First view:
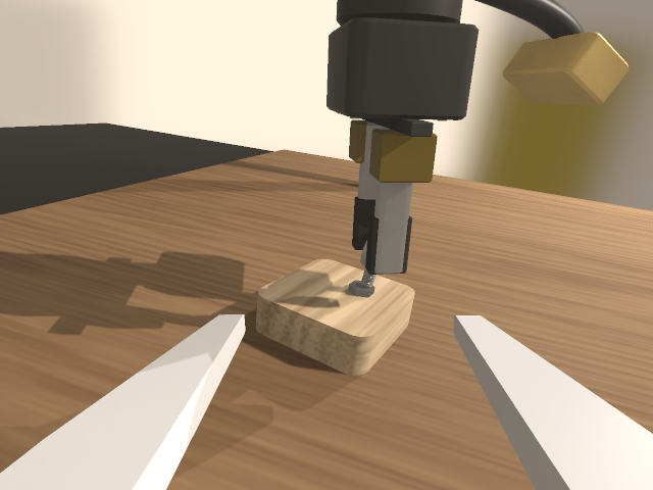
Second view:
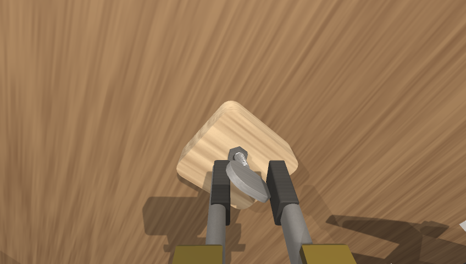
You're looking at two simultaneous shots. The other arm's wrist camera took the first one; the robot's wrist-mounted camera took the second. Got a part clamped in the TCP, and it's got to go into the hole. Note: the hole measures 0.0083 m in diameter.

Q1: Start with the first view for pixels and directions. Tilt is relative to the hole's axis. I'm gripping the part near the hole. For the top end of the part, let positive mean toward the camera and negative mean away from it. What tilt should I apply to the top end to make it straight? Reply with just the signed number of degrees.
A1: -8
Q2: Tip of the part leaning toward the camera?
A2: No
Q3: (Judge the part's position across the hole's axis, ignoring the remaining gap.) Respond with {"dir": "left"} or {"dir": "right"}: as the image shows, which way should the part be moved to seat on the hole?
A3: {"dir": "left"}
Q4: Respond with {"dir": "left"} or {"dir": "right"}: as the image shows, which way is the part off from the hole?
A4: {"dir": "right"}
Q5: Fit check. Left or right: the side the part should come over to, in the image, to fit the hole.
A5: Left
